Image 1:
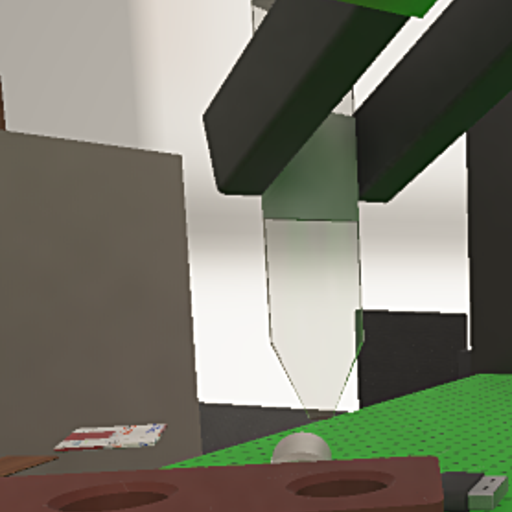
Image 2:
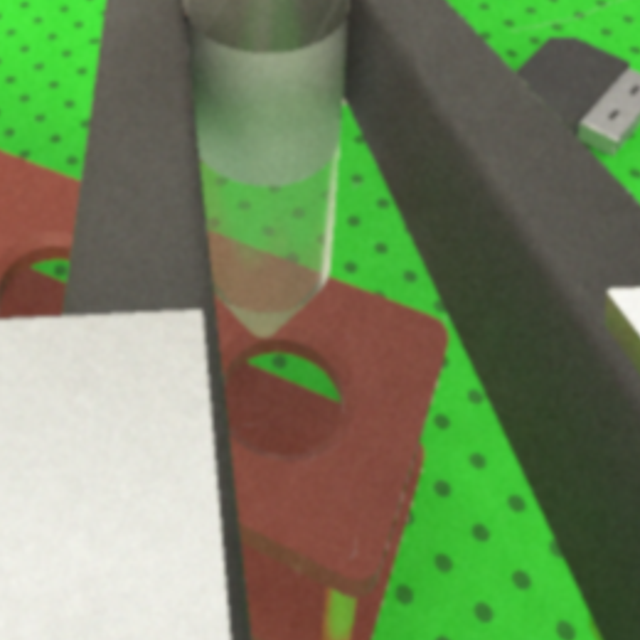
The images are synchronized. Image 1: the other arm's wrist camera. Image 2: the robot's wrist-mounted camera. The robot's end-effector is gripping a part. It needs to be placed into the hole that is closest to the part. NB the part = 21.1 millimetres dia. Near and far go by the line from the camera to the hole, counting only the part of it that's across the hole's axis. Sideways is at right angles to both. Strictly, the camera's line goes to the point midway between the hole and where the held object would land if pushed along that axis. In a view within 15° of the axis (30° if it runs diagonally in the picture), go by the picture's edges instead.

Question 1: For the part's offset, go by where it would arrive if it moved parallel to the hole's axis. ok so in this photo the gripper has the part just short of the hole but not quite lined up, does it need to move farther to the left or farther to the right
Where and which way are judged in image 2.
farther to the right
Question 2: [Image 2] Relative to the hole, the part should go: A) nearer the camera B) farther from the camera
A
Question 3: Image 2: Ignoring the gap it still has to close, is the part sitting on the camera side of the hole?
No
